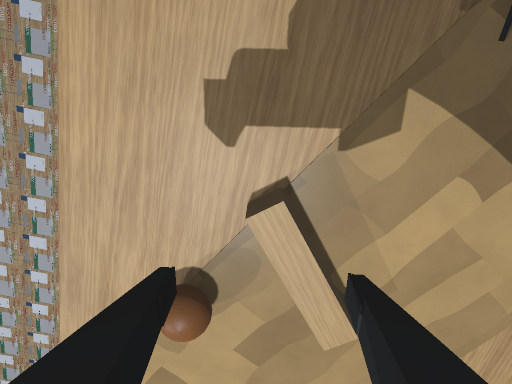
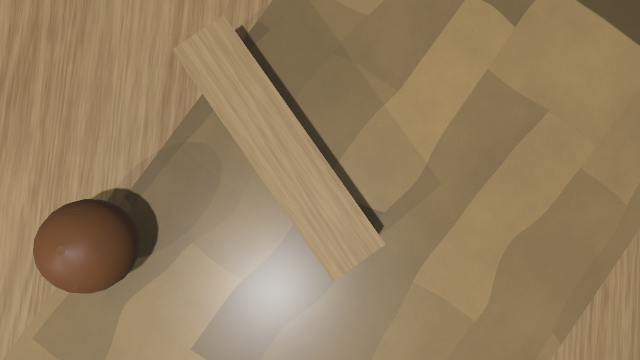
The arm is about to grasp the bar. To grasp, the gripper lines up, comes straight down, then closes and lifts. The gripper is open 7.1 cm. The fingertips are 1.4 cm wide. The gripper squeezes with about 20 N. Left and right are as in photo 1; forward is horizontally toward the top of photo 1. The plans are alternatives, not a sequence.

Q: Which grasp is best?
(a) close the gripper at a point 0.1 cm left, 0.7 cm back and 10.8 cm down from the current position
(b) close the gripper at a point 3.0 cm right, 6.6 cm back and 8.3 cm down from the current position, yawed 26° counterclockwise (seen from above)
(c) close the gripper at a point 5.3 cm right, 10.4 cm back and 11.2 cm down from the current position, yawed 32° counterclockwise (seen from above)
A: (c)

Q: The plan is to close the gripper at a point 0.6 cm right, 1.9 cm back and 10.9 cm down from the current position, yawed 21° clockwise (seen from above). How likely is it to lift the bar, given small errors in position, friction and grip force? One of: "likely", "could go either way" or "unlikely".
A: unlikely

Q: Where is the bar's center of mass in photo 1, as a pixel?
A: (303, 271)

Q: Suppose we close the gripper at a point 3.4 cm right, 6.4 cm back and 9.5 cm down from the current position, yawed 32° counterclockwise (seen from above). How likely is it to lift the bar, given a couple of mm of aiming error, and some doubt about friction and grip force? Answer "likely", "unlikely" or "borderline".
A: borderline

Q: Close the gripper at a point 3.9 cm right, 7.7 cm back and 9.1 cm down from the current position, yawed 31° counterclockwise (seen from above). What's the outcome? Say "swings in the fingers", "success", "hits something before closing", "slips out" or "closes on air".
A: closes on air

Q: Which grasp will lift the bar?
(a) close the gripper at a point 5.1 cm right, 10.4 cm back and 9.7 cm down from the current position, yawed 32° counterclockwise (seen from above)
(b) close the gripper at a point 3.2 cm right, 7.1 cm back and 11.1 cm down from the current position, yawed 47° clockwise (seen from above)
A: (a)

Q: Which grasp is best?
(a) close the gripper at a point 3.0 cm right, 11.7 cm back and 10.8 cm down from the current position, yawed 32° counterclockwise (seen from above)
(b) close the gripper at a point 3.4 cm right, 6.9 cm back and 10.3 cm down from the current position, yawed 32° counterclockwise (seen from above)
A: (b)
